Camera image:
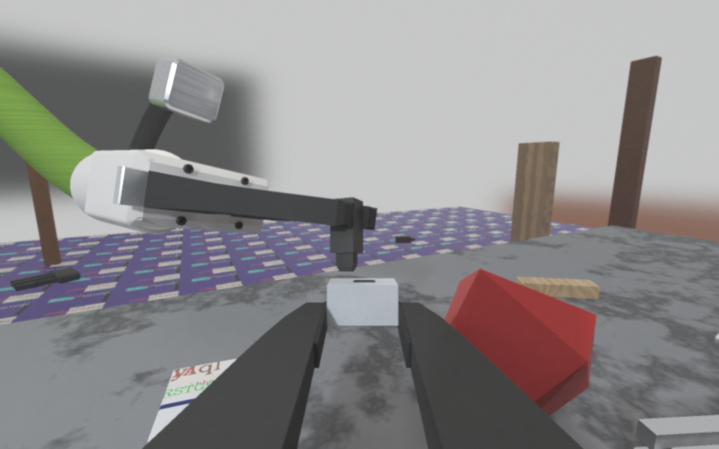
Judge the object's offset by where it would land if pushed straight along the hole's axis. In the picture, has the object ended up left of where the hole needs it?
Yes

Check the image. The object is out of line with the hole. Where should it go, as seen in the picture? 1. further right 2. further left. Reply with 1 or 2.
1

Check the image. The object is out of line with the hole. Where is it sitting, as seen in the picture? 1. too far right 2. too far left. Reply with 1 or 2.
2

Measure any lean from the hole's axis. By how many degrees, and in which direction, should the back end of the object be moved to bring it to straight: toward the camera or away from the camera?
7°, toward the camera

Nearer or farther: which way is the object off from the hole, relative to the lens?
Nearer

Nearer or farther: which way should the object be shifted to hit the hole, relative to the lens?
Farther

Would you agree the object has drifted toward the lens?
Yes
